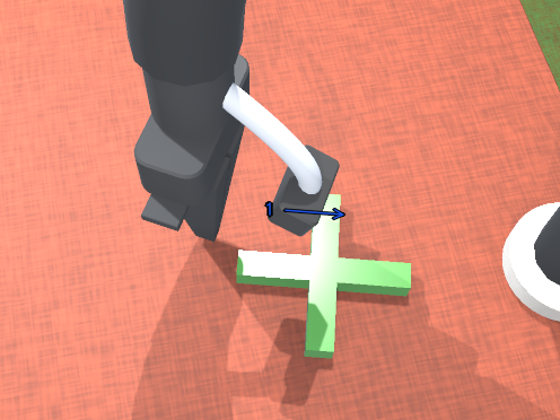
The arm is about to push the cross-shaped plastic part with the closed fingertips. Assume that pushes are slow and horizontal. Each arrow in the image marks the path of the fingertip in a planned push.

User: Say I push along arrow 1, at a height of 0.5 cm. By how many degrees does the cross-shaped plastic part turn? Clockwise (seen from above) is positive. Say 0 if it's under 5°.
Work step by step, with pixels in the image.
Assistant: The push goes from (284, 210) to (342, 214).
In the image, it goes mostly right.
The center of mass is at (322, 273).
The push's line passes above the center of mass.
Pushing right, above the center of mass, turns it clockwise.
Answer: 24
